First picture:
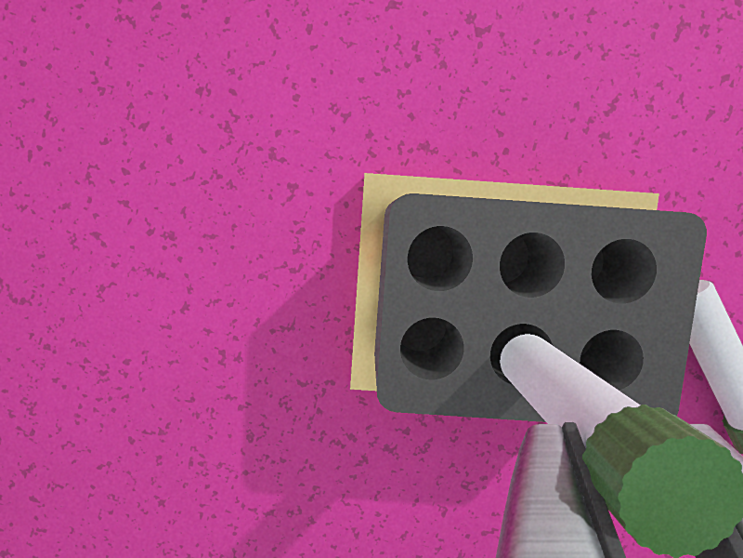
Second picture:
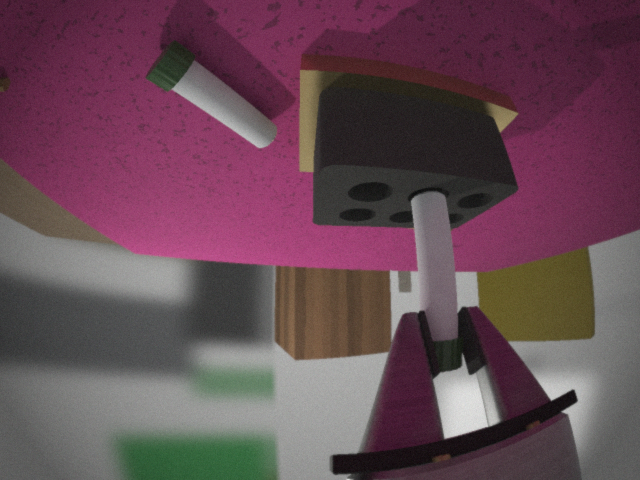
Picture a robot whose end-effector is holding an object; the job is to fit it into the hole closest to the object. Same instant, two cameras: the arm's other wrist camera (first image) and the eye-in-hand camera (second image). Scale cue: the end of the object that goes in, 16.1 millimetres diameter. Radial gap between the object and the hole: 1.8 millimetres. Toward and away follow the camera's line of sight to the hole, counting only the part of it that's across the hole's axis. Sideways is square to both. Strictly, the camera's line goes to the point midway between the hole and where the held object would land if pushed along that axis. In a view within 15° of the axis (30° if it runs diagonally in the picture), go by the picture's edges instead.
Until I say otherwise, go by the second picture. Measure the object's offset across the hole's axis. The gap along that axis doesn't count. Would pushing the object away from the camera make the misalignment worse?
No
